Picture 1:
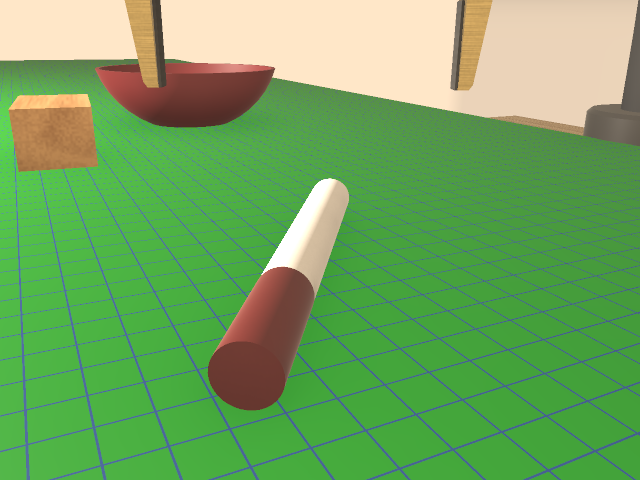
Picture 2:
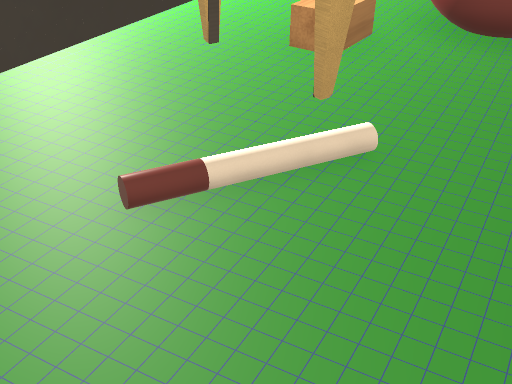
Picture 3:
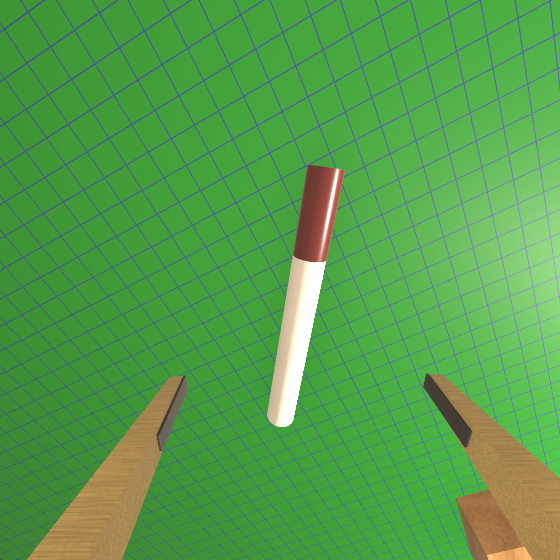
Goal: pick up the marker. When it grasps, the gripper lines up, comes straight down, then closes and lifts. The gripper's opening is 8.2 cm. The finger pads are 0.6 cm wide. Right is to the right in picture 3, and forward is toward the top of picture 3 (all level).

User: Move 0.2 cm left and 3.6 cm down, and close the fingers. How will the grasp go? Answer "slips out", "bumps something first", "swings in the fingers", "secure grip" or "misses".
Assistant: misses

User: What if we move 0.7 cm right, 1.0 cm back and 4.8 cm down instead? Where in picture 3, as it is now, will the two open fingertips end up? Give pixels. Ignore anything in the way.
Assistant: (230, 333) and (388, 331)

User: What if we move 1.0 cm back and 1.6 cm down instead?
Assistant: (201, 374) and (400, 372)
